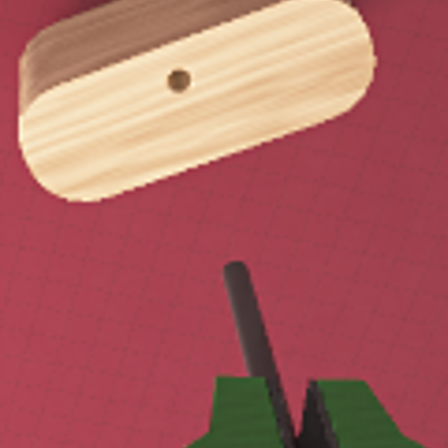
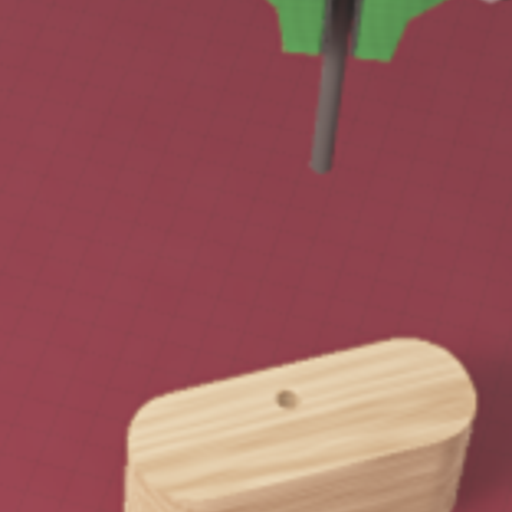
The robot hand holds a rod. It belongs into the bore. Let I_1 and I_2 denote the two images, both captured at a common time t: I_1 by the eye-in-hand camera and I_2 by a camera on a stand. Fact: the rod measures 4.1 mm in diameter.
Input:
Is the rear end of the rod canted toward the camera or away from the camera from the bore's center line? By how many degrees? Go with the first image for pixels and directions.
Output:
0°
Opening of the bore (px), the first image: [179, 81]
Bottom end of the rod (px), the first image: [235, 272]
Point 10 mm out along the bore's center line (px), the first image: [185, 103]
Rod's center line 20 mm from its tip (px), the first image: [258, 357]
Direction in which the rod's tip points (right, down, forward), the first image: [0.01, -0.43, 0.90]
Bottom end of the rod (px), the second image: [321, 165]
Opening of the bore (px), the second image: [288, 398]
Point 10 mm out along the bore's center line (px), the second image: [292, 367]
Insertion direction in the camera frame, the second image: [-0.02, 0.60, 0.80]
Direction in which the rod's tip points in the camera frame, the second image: [-0.02, 0.60, 0.80]
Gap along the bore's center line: 67.2 mm
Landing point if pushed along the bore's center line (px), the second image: [291, 396]
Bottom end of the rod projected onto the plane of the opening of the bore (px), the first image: [182, 79]
